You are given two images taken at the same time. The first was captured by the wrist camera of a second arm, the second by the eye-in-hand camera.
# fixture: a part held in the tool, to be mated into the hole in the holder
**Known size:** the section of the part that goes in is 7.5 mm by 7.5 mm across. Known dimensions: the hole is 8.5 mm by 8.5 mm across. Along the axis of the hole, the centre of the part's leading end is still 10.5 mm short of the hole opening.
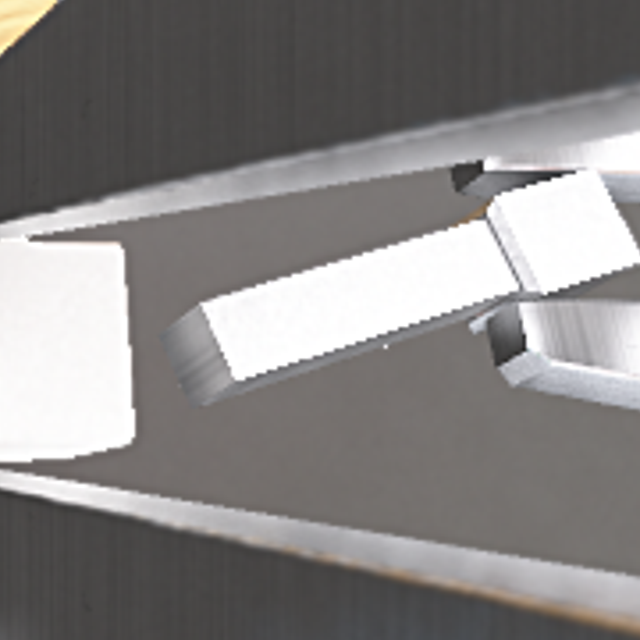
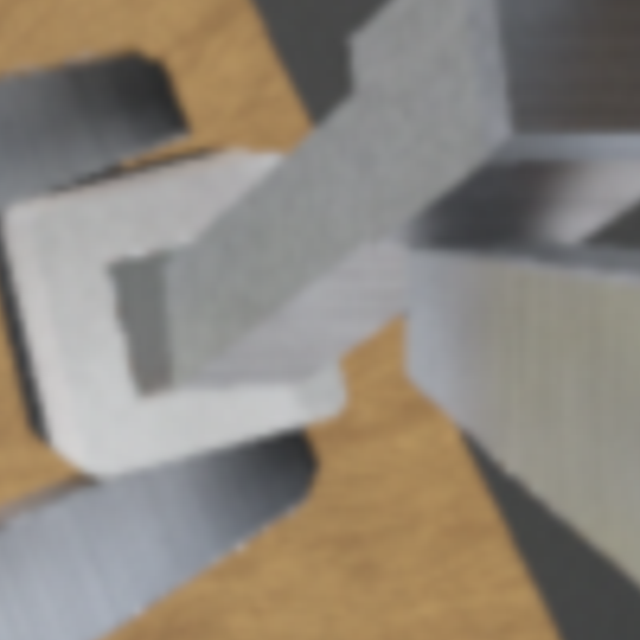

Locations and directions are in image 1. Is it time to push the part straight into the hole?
No. Swing the part's back end 14 degrees toward the bottom of the picture and 12 degrees to the near side, pivoting on its tip. Twist it 12 degrees counterclockwise, as seen from its back end. Then slide it straight in.
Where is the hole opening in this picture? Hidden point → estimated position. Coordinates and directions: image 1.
(88, 355)
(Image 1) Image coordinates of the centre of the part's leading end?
(196, 357)
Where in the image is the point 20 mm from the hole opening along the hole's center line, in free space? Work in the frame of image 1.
(293, 355)
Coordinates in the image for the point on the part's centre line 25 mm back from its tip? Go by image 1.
(396, 294)
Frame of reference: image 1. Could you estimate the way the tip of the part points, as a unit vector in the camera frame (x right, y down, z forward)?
[-0.84, 0.24, -0.49]
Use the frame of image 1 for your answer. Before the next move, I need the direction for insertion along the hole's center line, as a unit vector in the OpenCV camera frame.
[-0.95, 0.00, -0.31]
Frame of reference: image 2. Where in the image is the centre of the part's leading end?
(230, 326)
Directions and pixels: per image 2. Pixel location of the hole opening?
(190, 314)
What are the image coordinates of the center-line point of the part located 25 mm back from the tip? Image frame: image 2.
(376, 210)
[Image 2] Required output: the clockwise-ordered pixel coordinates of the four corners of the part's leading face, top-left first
(163, 265), (284, 263), (297, 386), (174, 390)
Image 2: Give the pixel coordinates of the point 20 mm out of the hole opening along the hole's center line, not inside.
(261, 336)
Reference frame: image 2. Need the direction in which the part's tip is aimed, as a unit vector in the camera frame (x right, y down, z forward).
[-0.39, 0.32, 0.86]
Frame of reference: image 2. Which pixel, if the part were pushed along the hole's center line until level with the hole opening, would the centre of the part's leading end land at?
(194, 314)
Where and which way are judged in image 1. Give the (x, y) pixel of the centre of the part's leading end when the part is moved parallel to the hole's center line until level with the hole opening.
(87, 357)
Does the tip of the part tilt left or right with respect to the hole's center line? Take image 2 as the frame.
Left
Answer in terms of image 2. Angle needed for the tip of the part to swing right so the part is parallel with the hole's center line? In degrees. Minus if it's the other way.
6
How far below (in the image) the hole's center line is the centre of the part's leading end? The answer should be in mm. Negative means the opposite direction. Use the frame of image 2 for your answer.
0.0
